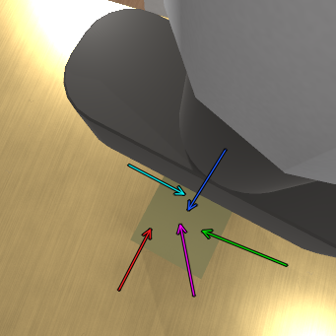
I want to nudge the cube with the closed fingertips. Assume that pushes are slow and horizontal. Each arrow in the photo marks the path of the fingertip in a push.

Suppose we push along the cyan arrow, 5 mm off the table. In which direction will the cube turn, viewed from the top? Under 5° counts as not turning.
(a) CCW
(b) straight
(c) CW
c
